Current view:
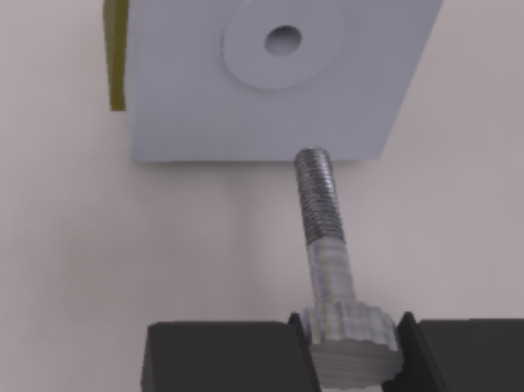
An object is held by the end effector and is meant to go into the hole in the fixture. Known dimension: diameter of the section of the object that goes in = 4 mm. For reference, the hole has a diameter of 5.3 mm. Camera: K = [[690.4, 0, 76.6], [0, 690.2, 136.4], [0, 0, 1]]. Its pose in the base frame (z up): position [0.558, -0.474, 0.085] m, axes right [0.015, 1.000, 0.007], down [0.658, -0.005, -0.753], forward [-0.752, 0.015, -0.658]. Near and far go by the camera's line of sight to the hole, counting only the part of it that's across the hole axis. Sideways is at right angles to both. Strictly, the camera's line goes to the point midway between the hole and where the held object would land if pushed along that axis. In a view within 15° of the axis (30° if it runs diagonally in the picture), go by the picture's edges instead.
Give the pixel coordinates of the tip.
(311, 157)
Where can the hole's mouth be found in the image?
(283, 41)
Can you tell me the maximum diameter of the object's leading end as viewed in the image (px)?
36 px
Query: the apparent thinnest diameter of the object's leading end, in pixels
23 px
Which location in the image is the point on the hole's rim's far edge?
(288, 54)
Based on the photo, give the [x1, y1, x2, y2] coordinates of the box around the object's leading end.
[293, 145, 329, 169]
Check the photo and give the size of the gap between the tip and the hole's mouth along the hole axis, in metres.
0.0242 m
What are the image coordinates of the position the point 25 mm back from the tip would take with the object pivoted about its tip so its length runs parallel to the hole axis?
(387, 349)
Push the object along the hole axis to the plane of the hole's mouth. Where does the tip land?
(265, 41)
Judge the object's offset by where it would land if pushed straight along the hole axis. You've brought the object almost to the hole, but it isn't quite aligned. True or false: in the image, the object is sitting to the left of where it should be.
True
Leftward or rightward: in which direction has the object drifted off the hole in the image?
Leftward
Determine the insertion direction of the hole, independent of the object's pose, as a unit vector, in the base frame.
[-1.00, 0.00, 0.00]
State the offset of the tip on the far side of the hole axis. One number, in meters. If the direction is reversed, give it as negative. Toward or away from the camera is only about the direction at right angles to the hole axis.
-0.0013
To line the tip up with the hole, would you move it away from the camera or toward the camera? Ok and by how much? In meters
away, 0.0013 m
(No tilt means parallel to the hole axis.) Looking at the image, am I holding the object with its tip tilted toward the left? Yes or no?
No
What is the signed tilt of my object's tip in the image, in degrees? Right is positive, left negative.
8.4°
